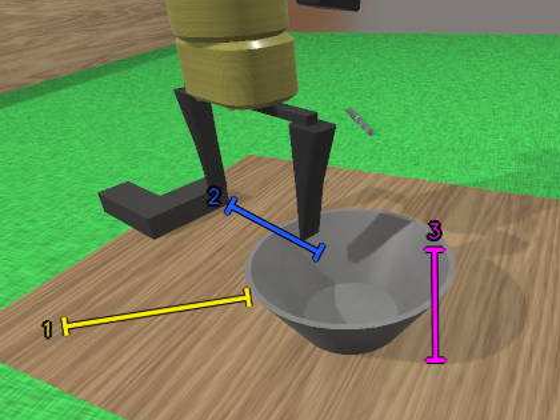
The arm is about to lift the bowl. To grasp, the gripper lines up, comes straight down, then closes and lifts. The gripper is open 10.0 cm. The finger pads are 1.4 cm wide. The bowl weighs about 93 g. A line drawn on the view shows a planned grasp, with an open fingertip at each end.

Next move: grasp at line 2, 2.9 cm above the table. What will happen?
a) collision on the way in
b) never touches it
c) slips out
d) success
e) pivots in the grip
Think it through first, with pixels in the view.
Open fingertips: [230, 205] and [318, 252]
Way in: clear.
The fingers overlap it by 1.6 cm from their tips.
Width at the pads: 1.1 cm
Once gripped, the pads press on it about 25° from head-on.
Weight: about 93 g
Center of mass: [350, 291], 5.3 cm horizontally from the middle of where it's gripped
That's more twist than the pads can resist.
Answer: e
